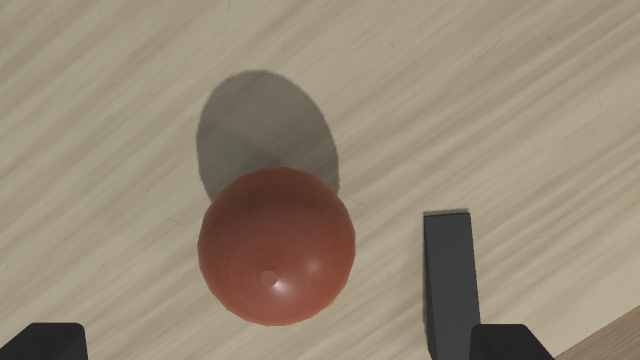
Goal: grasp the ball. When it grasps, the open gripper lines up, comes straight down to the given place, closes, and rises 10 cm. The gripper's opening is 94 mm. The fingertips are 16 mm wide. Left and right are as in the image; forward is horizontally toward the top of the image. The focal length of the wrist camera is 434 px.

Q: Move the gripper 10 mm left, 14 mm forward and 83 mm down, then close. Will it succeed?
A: No.

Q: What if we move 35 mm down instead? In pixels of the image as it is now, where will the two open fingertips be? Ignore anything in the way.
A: [144, 287] and [432, 288]

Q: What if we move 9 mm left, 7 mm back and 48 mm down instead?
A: [136, 290] and [398, 290]

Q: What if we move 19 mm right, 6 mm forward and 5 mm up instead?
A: [154, 340] and [559, 341]
